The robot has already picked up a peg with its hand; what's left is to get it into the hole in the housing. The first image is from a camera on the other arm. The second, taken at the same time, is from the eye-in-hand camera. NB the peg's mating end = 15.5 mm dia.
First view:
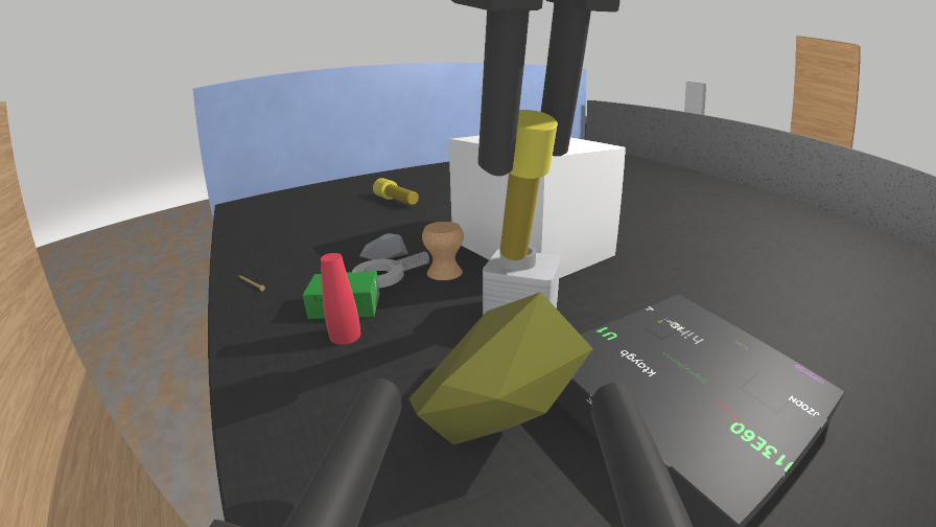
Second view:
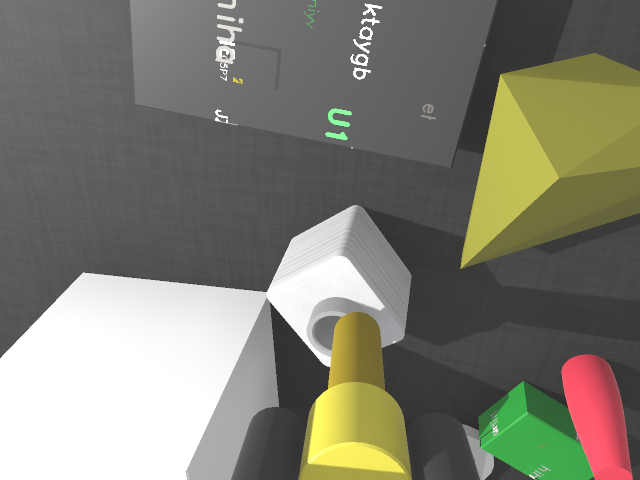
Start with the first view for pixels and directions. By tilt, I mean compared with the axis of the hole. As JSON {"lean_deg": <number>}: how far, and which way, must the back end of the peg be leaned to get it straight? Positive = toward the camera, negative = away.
{"lean_deg": -18}

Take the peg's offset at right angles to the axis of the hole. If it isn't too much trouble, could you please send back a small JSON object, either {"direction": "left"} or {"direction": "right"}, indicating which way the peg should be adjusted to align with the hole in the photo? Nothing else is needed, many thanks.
{"direction": "right"}

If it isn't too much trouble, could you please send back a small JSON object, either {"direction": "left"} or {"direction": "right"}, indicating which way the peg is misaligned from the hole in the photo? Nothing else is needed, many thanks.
{"direction": "left"}

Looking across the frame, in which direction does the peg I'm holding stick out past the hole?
To the left.

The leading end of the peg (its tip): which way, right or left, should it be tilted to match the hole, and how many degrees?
Right, 5°

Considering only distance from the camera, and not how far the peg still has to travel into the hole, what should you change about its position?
Move it farther from the camera

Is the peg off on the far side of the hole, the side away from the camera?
No
